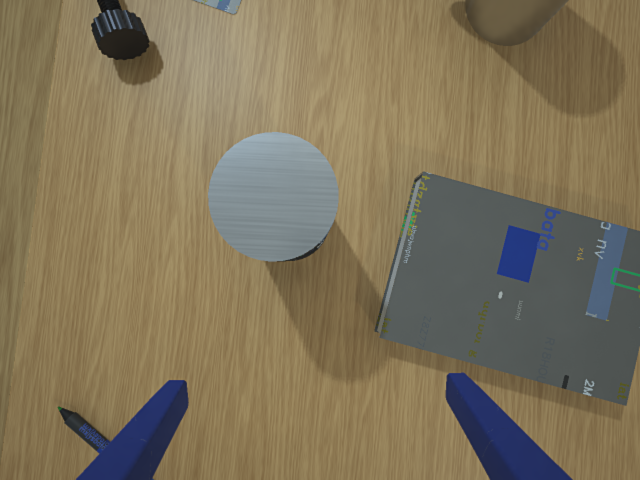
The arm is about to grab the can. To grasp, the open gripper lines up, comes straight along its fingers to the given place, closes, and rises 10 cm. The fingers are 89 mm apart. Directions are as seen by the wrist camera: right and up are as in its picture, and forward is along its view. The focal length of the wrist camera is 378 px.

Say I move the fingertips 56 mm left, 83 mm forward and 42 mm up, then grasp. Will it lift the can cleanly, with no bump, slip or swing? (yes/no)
no
